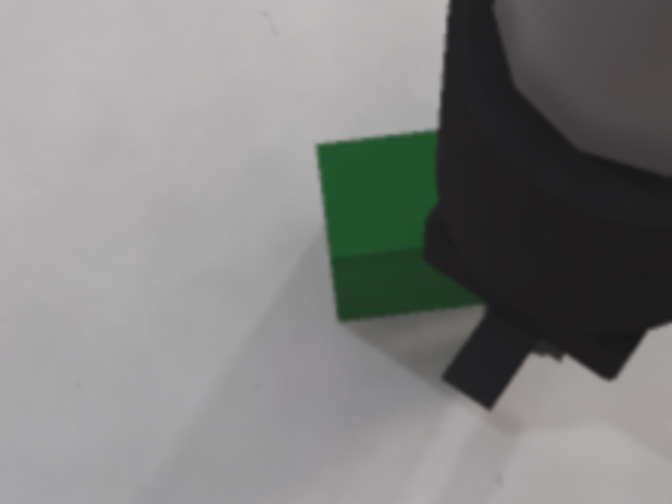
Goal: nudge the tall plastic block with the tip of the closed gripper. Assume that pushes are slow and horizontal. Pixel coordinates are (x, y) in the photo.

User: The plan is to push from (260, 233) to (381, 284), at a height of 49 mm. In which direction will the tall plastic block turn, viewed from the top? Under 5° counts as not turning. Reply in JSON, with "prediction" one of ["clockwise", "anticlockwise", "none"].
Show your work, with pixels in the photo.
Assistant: In the photo, it goes mostly right.
The center of mass is at (416, 228). Projected to the push's height, it's at (417, 208).
The push's line passes below the center of mass.
Pushing right, below the center of mass, turns it counterclockwise.
Answer: {"prediction": "anticlockwise"}
